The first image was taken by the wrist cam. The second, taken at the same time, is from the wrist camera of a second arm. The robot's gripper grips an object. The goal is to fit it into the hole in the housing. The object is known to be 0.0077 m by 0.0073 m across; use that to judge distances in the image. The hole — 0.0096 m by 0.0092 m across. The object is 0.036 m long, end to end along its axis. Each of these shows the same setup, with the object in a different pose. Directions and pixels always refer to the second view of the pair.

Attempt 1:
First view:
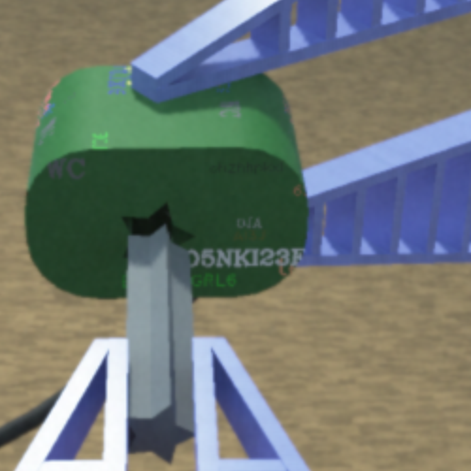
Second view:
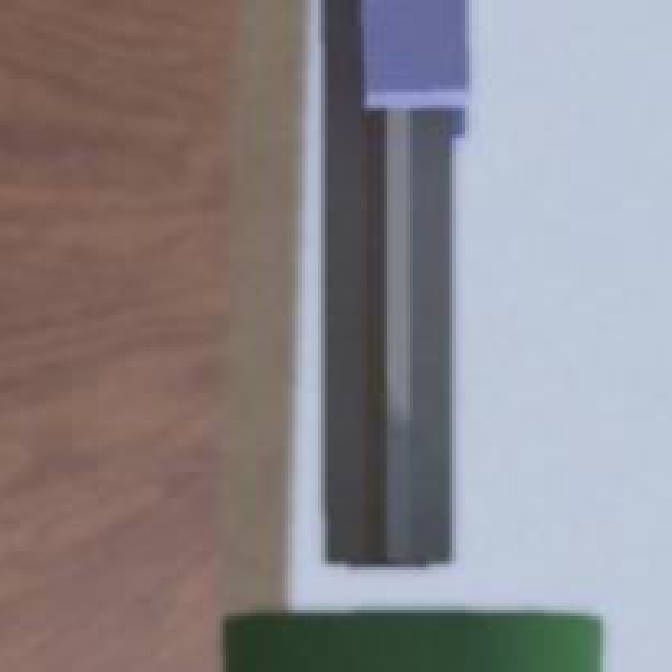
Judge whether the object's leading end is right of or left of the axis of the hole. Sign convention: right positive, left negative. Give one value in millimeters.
0
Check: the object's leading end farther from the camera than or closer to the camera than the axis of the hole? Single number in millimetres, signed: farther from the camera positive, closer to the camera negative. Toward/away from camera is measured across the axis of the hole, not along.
0
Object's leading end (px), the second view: (388, 565)

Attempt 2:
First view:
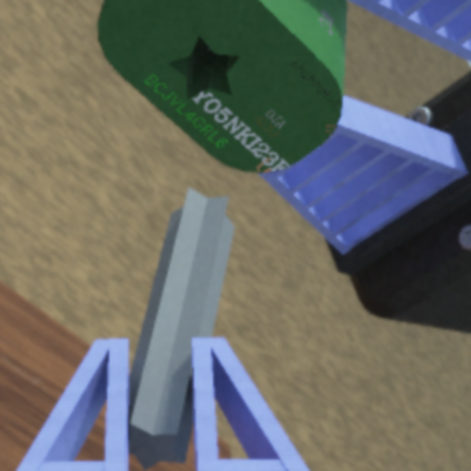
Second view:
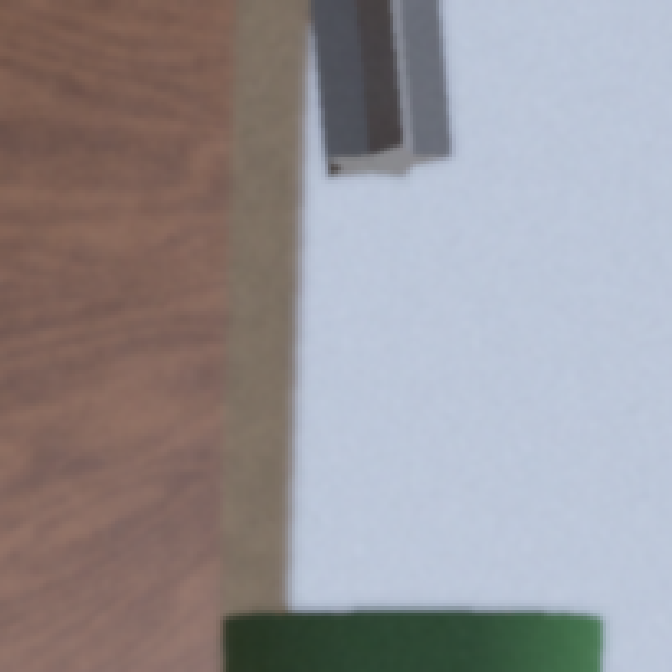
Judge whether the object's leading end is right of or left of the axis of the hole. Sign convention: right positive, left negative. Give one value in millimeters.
0
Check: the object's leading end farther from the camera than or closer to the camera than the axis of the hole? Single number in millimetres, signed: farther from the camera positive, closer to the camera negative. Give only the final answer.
-4
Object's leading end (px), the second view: (382, 163)
